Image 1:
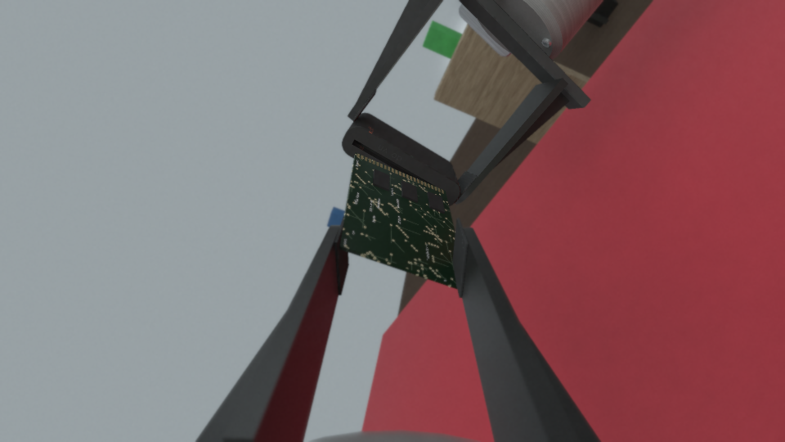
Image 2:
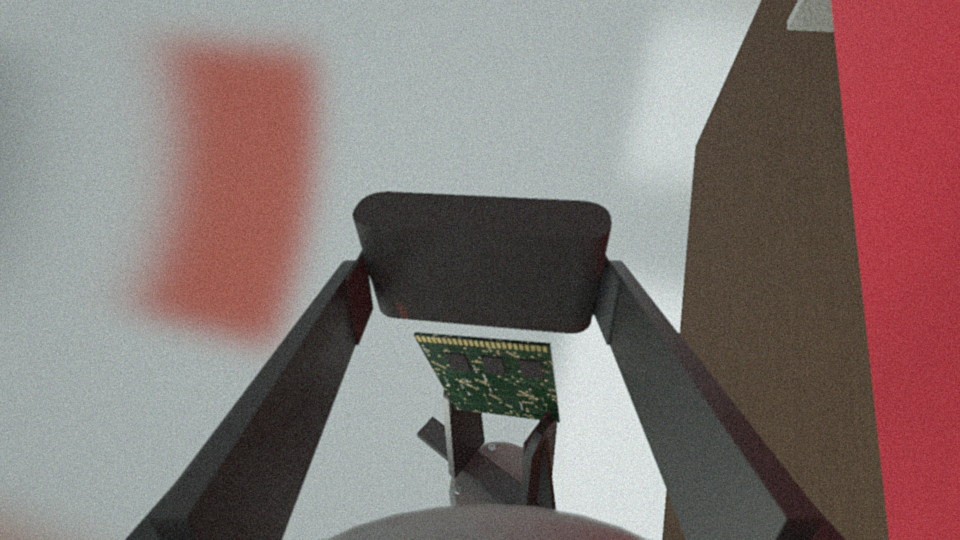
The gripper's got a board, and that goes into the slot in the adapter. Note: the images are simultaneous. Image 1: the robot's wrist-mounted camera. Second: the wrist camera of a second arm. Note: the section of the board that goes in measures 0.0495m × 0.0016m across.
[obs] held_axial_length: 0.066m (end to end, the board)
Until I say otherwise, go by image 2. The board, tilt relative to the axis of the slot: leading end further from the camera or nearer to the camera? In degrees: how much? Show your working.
Leading end at (479, 338)
50 mm back along its center line: (500, 399)
If it were straight, that would be at (483, 412)
The difference has a component of 10.6 px further from the camera
At about 2.11 px/mm, that's 10.6 / 2.11 = 5.0 mm
Its tail end leans asin(5.0 / 50) = 6° that way, so its leading end points nearer to the camera
=> nearer, 6°

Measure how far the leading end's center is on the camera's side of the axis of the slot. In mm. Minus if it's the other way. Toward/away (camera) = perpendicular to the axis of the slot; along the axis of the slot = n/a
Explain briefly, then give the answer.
Image 2: leading end at (479, 338), slot at (471, 304)
Image 1: leading end at (401, 173), slot at (395, 166)
Let g be the gap along the axis, d the offset away from image 2's camera, and s the offset to the right in image 2
s ≈ 1.9 mm
In image 2 it looks 11.9 mm out along the axis: 0.68 g - 0.73 d + 0.01 s = 11.9
In image 1 it looks 3.2 mm out along the axis: 0.32 g + 0.76 d + 0.57 s = 3.2
Solving: g = 14.1 mm, d = -3.1 mm
=> +3.1

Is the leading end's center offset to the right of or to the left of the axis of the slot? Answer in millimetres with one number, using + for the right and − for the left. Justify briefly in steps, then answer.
Leading end at (479, 338), slot at (471, 304)
Gap along the axis ≈ 14.1 mm
Pushed straight in, it lands at (477, 311)
Its miss has a component of 5.8 px to the right
Scale that way ≈ 3.04 px/mm
Offset = 5.8 / 3.04 = 1.9 mm
=> +1.9

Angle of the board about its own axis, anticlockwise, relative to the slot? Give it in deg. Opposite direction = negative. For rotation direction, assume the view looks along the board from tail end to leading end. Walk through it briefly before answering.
Across its leading end, its midline runs from (415, 333) to (549, 344)
Matched to the slot, that would run from (413, 337) to (549, 339)
So it's rolled about 4° anticlockwise
=> +4

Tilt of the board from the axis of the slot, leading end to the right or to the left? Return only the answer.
left

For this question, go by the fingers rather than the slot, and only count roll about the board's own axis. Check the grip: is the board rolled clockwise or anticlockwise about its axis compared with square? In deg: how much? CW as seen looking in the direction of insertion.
clockwise, 26°
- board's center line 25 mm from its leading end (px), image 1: (403, 202)
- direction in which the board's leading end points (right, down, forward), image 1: [-0.01, -0.61, 0.79]
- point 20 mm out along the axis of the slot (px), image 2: (474, 342)
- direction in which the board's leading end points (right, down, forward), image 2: [-0.19, -0.65, -0.74]
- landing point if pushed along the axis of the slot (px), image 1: (402, 164)

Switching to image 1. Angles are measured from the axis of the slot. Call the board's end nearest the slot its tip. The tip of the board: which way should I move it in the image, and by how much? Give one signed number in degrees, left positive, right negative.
-3°

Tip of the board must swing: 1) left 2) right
2
